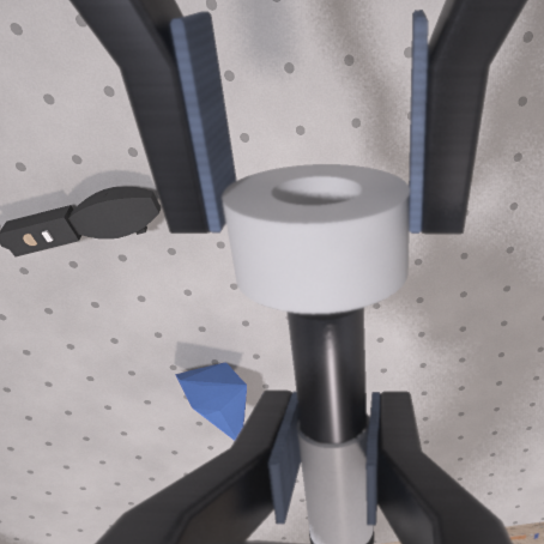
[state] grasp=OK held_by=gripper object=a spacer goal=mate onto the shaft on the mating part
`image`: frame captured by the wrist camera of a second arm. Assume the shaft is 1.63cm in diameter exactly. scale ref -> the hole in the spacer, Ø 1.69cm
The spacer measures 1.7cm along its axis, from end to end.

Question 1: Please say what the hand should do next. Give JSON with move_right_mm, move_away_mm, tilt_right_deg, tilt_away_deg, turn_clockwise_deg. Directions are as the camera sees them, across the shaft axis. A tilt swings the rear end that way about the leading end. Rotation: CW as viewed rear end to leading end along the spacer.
{"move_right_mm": 0.0, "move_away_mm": 0.0, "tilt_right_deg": 0, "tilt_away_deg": 0, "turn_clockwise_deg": 0}
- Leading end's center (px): (323, 273)
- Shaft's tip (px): (325, 301)
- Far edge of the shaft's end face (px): (323, 284)
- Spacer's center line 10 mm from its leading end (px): (319, 225)
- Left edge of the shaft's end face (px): (286, 303)
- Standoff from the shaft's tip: 0.63 cm
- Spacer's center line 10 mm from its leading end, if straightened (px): (319, 225)
